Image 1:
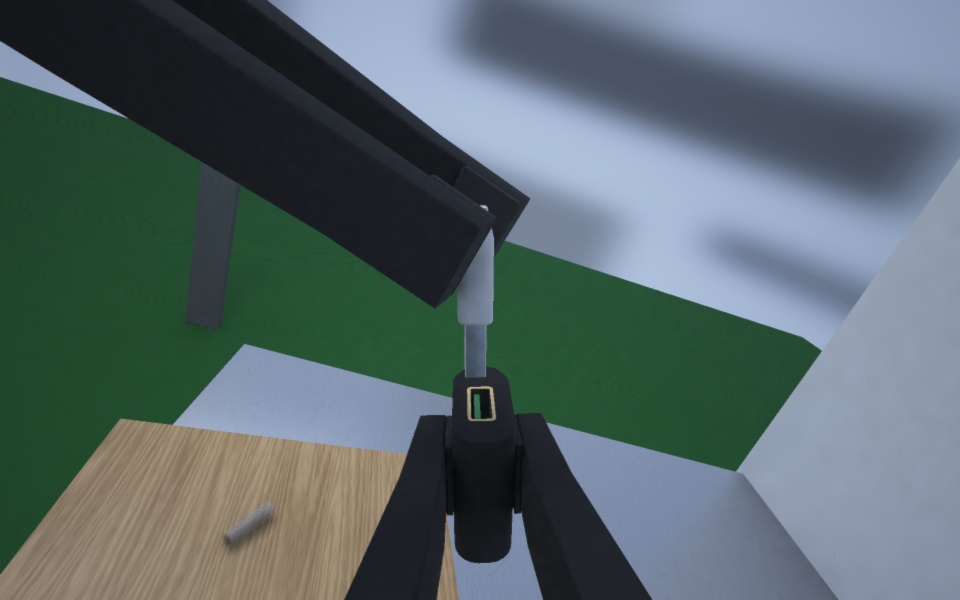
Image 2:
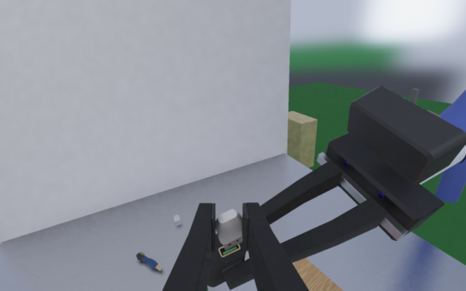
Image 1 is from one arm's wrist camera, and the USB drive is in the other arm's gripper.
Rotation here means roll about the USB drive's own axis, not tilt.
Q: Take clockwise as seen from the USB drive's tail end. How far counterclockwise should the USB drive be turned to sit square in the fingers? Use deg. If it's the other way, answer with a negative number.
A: -24
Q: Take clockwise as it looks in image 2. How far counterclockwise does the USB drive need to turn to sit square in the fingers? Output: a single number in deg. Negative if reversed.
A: -24
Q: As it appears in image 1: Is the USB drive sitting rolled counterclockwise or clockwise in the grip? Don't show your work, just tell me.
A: Counterclockwise
